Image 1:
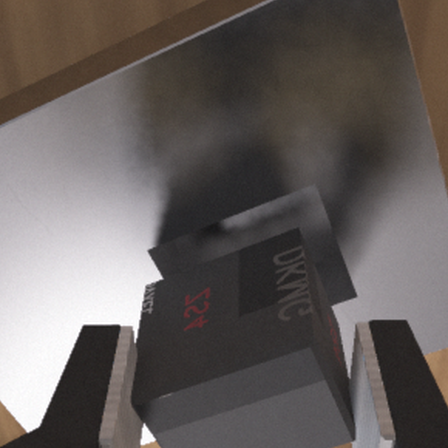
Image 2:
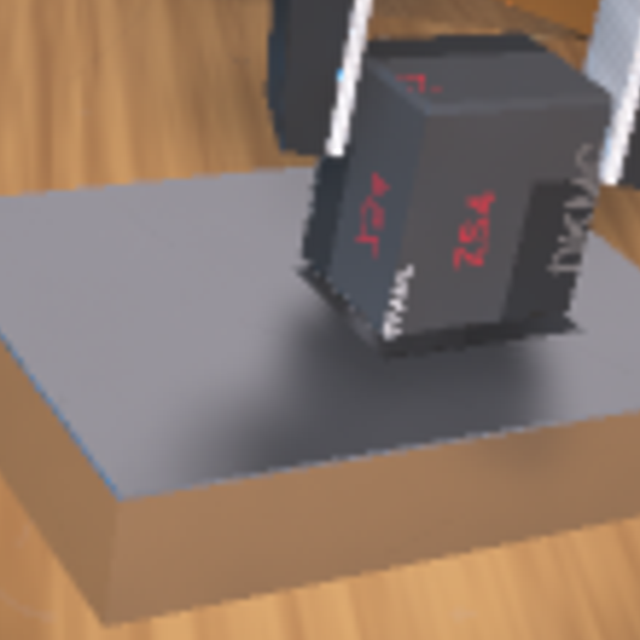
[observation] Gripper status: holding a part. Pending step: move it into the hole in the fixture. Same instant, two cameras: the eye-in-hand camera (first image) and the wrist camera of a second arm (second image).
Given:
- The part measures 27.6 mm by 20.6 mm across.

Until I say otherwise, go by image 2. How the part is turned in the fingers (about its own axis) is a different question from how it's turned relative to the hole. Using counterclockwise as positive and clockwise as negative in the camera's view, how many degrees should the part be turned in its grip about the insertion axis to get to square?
-22°
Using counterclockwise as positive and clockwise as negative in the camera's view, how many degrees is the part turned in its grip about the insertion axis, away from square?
+22°
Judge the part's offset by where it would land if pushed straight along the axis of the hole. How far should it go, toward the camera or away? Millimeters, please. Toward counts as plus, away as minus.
-4 mm
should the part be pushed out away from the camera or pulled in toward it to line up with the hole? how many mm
pushed out away from the camera, 4 mm
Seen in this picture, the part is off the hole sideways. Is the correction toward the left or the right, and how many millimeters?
Toward the right, 1 mm
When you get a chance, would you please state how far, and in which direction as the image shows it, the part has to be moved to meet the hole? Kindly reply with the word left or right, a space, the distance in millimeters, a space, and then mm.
right 1 mm
